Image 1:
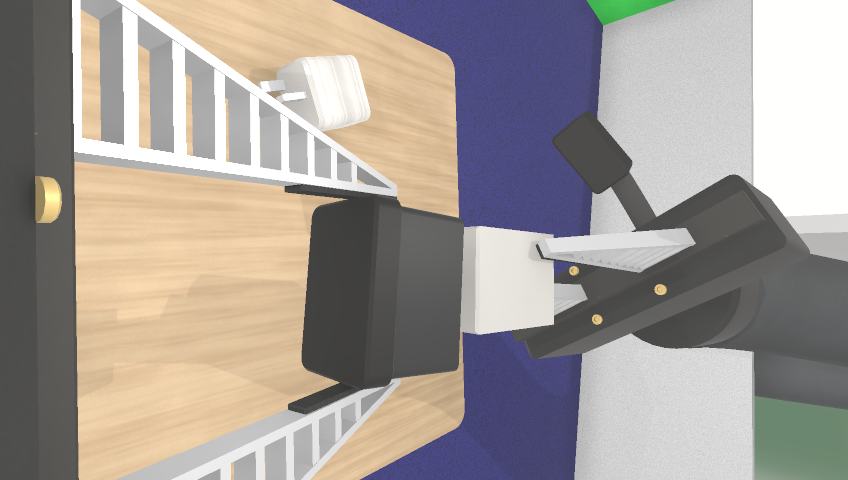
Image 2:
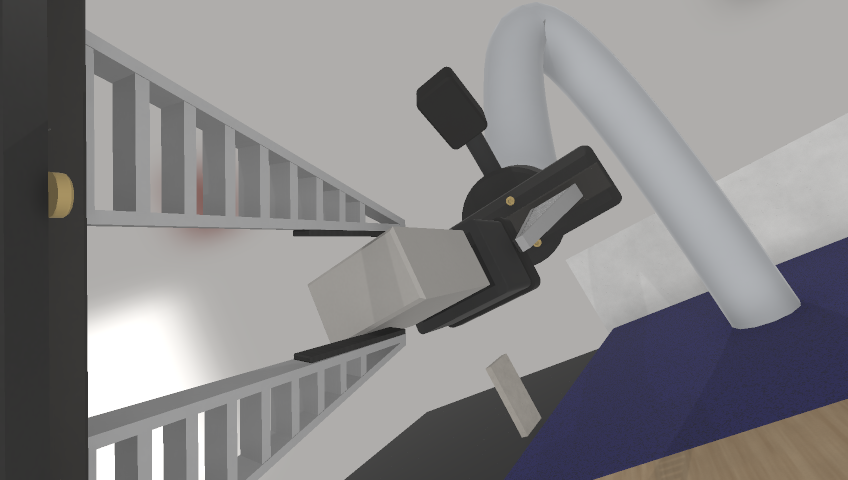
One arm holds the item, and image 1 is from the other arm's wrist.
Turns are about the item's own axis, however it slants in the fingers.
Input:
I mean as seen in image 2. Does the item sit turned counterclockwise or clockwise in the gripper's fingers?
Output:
Counterclockwise
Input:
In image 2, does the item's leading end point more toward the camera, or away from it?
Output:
Away
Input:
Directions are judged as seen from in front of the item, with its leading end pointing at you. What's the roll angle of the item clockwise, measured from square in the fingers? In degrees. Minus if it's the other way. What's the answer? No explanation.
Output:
+29
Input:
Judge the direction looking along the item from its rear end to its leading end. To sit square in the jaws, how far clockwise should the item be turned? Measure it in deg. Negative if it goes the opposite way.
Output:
+29
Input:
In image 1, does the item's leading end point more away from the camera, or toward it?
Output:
Toward
